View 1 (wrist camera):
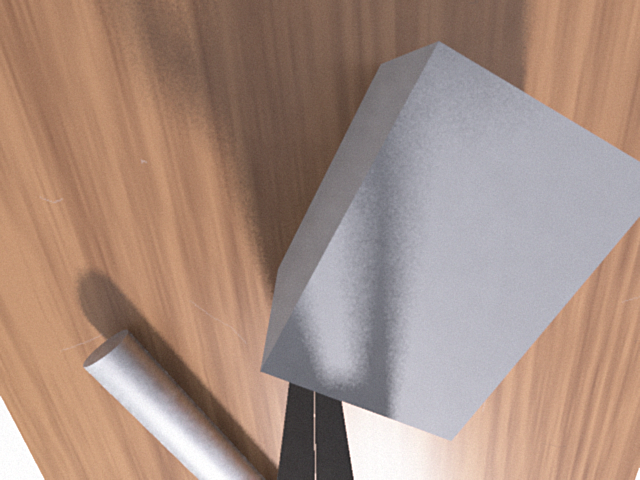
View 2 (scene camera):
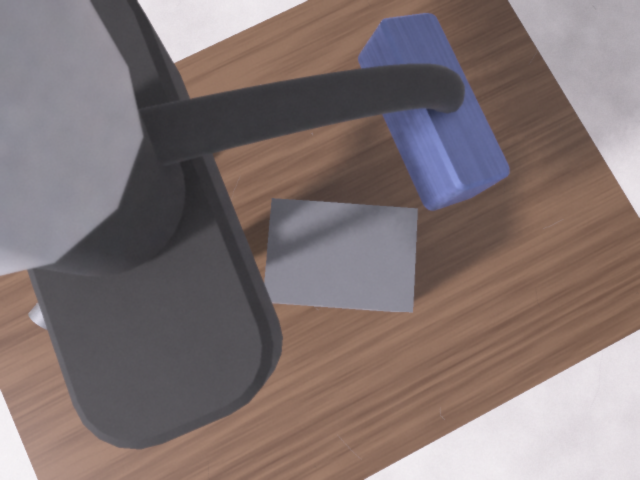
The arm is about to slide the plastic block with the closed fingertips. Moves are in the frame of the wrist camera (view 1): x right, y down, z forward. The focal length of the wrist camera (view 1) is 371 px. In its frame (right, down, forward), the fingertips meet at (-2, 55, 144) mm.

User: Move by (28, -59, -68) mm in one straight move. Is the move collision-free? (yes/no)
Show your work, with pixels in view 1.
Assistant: Path of the gripper's tip: (313, 381) to (443, 222)
Height above the table: 13 mm to 55 mm
After 27 mm, a finger hits the plastic block at (382, 414).
Answer: no
